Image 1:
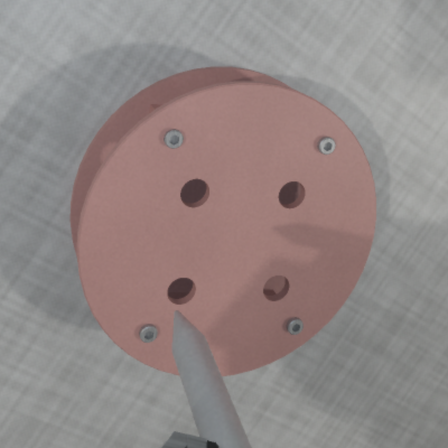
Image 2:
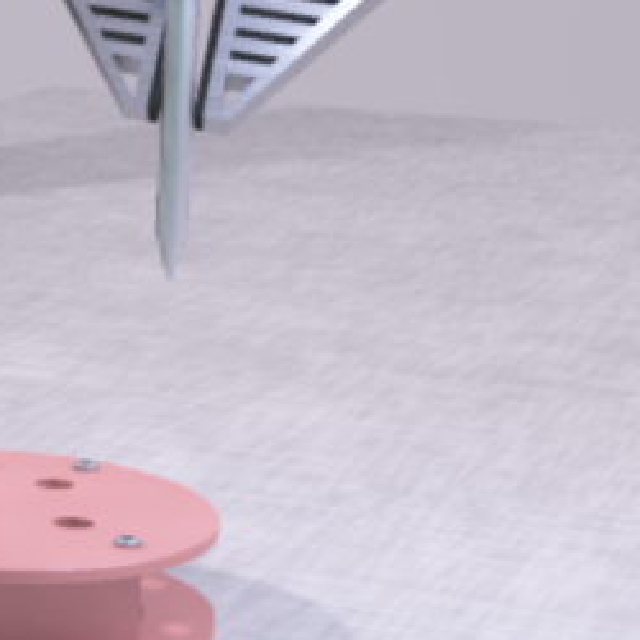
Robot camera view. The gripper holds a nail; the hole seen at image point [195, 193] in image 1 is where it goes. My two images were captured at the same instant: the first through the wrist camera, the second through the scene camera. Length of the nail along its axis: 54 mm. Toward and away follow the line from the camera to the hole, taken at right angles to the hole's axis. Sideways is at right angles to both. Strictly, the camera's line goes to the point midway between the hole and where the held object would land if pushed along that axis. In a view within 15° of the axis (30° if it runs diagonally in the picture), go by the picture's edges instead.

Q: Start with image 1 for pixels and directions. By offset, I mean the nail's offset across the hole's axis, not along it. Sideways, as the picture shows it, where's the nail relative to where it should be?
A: Too far left
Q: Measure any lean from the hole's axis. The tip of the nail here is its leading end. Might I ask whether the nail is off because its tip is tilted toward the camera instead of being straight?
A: Yes
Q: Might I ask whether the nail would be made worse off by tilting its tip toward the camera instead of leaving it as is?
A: Yes
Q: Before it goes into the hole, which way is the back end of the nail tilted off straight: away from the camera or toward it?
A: The back end is tilted 1.8° away from the camera.
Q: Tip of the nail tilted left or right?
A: Right
